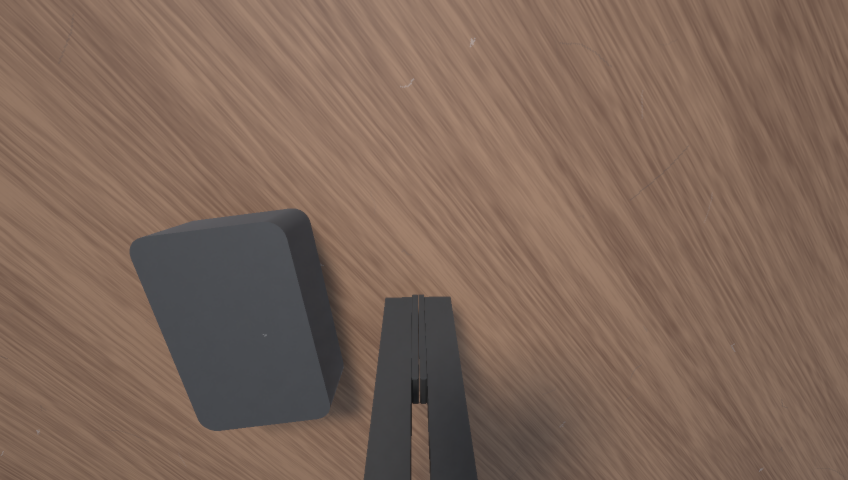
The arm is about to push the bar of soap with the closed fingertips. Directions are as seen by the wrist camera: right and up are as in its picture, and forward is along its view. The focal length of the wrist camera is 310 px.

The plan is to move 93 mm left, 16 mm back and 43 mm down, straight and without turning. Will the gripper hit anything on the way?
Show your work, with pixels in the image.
Path of the gripper's tip: (418, 306) to (142, 445)
Height above the table: 9 mm to 34 mm
After 27 mm, a finger hits the bar of soap at (319, 371).
Answer: Yes
